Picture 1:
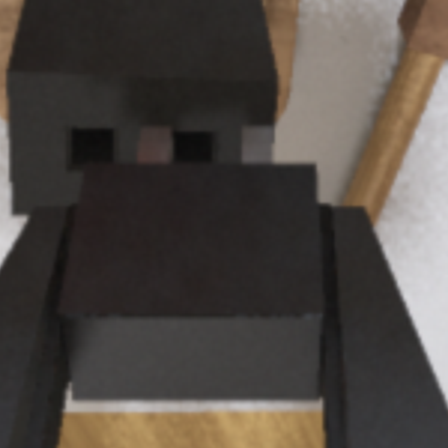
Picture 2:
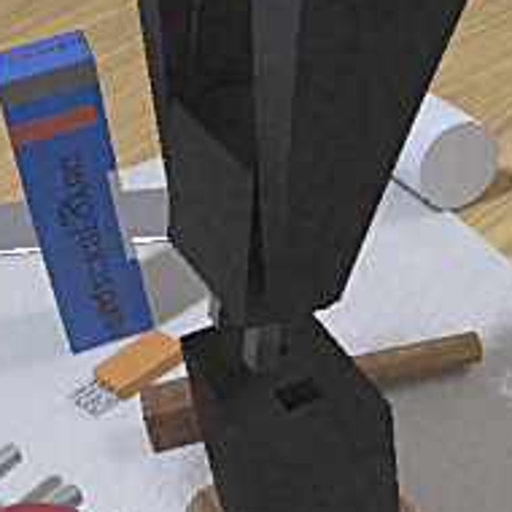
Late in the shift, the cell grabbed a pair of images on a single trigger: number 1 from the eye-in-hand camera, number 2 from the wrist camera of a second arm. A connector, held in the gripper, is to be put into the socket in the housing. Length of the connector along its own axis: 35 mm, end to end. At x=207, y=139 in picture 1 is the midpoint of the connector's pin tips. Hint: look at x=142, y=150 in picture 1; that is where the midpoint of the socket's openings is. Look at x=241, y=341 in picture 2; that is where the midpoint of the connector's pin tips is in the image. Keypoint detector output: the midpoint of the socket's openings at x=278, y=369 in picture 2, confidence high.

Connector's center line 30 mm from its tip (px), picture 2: x=254, y=155
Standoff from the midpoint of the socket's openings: 1 mm
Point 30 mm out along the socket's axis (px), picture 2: x=249, y=182
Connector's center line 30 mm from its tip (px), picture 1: x=195, y=326

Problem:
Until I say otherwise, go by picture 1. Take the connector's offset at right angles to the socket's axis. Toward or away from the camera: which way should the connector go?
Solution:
Away from the camera

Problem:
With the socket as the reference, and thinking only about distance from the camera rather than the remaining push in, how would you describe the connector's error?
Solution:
Closer to the camera than the target
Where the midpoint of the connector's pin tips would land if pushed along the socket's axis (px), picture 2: x=242, y=347
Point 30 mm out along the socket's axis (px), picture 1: x=140, y=299

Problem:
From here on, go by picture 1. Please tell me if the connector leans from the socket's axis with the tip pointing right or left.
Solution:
Right

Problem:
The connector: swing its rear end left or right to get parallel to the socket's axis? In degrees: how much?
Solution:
Right, 5°
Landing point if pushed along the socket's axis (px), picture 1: x=207, y=134

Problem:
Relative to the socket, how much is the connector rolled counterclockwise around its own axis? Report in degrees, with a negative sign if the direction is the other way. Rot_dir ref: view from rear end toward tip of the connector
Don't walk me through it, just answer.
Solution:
+5

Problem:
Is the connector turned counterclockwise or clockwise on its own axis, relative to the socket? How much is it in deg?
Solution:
Counterclockwise, 5°

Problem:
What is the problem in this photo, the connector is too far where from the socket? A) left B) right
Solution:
B

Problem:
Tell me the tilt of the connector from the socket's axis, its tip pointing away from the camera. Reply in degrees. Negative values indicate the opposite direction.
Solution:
-10

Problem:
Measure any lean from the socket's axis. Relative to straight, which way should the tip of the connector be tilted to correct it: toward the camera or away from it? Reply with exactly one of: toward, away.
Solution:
away
